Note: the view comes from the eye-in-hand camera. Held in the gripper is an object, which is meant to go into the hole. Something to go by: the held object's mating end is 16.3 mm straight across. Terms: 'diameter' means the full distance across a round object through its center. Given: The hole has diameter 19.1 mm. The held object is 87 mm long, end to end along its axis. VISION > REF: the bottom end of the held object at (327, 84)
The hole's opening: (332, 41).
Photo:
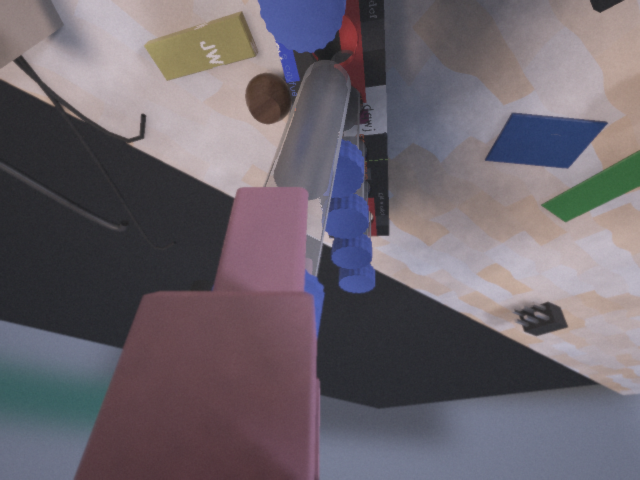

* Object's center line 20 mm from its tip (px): (318, 117)
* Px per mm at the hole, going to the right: 2.6
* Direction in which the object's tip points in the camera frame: [0.14, -0.80, 0.58]
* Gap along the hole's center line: 0.0288 m
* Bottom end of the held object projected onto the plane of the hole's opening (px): (332, 47)

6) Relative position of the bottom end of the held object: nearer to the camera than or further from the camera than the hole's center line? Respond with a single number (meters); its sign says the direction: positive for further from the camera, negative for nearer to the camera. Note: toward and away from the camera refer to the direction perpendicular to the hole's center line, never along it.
0.0019
